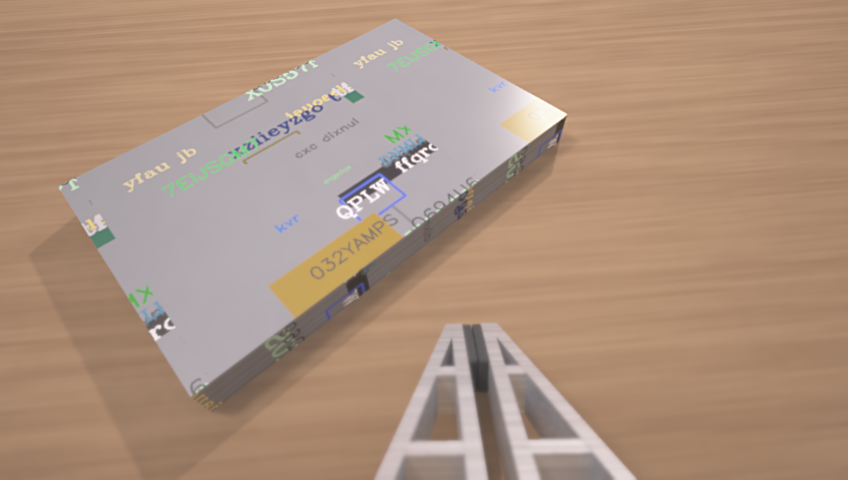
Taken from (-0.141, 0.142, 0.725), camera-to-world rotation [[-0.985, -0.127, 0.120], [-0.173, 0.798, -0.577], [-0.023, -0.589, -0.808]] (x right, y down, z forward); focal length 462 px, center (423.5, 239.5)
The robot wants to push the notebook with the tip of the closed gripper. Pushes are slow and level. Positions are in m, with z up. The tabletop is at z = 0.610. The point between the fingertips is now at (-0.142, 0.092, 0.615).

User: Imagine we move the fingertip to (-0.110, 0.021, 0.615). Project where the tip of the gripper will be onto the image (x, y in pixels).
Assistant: (401, 137)

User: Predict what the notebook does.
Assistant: It slides, and turns counterclockwise by about 25° (seen from above).
